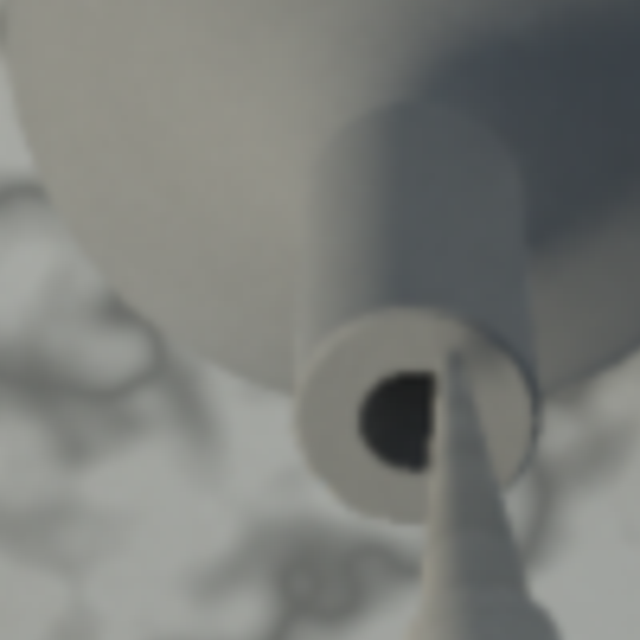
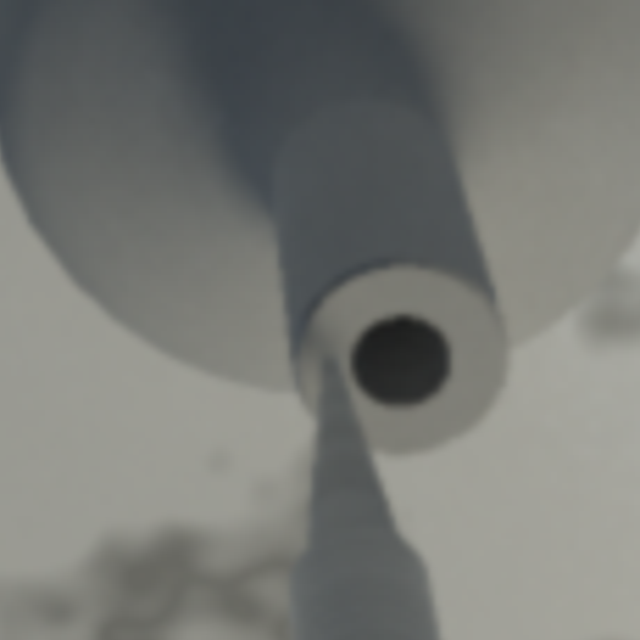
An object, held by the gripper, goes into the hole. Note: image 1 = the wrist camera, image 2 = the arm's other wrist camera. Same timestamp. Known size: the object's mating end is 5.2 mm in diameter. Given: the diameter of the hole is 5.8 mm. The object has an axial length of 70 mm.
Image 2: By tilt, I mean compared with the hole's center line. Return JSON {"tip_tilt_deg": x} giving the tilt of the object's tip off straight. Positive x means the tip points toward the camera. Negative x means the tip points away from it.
{"tip_tilt_deg": -2.0}

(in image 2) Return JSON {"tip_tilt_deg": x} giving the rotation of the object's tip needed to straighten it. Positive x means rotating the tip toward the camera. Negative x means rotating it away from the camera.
{"tip_tilt_deg": 2.0}

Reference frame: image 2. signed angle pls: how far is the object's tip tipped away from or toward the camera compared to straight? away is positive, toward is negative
+2.0°

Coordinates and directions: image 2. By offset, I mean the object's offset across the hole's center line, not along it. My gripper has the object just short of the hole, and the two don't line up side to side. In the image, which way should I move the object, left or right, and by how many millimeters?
Right, 4.0 mm

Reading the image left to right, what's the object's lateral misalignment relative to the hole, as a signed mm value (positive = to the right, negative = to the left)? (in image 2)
-4.0 mm
